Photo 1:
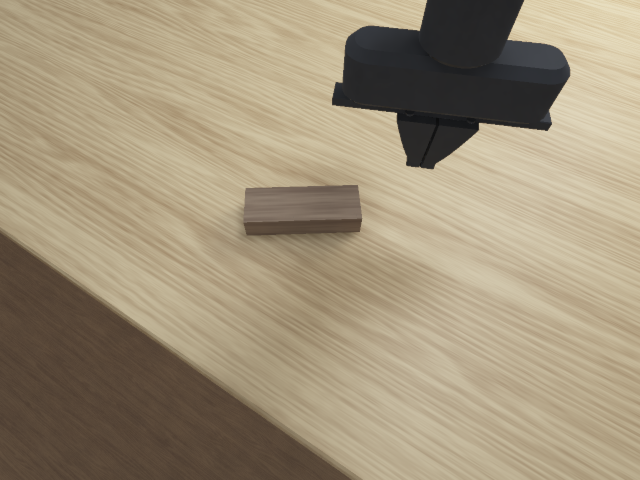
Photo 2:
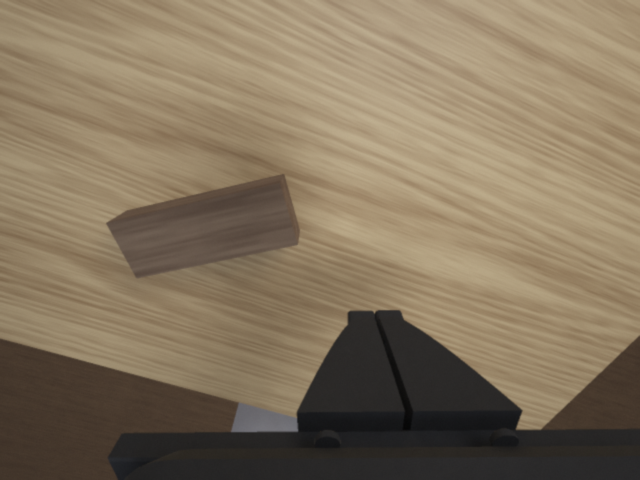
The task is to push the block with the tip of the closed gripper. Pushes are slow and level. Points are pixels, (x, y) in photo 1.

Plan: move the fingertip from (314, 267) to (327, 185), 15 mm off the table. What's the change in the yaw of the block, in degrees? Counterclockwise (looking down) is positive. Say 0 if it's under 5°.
46
